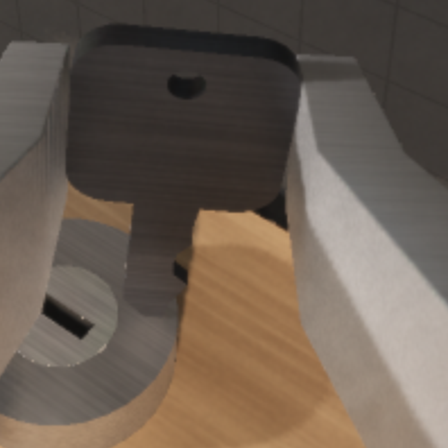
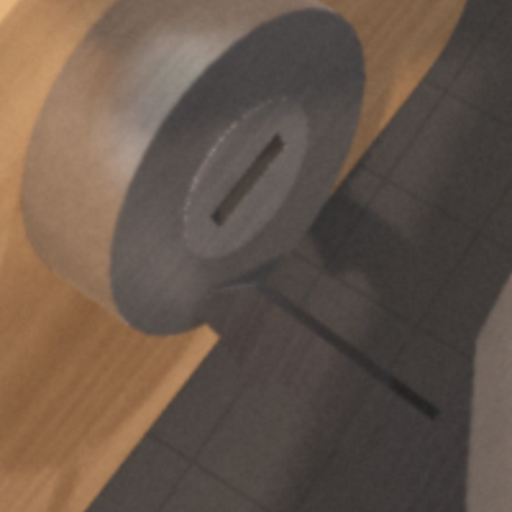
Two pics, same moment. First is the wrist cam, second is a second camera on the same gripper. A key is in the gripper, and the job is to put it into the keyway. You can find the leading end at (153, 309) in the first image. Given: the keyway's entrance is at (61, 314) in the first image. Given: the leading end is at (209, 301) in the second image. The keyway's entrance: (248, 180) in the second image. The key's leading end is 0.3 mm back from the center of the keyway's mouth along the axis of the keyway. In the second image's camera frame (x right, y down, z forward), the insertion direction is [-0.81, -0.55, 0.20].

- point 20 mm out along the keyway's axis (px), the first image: (54, 216)
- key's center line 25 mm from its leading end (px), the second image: (456, 485)
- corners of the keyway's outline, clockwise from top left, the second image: (277, 131), (286, 145), (219, 229), (209, 216)
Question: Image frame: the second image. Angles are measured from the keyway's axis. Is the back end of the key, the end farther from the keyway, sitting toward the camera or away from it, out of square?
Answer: Away from it
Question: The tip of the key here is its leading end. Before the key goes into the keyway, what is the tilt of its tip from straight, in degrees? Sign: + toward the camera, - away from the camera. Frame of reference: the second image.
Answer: +5°
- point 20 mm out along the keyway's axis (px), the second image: (458, 321)
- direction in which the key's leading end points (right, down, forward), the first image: [-0.10, 0.77, 0.62]
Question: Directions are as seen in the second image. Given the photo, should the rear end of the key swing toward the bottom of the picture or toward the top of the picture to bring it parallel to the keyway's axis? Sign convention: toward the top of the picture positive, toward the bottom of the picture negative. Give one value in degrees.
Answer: 2
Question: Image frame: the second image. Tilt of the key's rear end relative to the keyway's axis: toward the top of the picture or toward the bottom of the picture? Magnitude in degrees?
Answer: down, 2 degrees
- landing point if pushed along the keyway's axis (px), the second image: (206, 299)
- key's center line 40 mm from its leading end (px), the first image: (187, 72)
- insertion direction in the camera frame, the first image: [-0.03, 0.73, 0.68]
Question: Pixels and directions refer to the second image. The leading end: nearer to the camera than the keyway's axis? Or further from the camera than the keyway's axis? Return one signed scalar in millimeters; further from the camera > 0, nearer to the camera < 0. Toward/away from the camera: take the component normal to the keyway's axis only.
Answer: 6
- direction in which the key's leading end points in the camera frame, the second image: [-0.80, -0.59, 0.11]
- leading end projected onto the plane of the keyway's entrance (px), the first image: (153, 311)
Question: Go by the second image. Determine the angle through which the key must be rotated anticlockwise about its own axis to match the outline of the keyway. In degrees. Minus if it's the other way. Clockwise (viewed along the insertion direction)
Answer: -33
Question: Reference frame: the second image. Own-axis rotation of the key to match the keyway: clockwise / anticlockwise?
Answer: clockwise
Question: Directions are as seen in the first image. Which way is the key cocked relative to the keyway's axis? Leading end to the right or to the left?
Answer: left
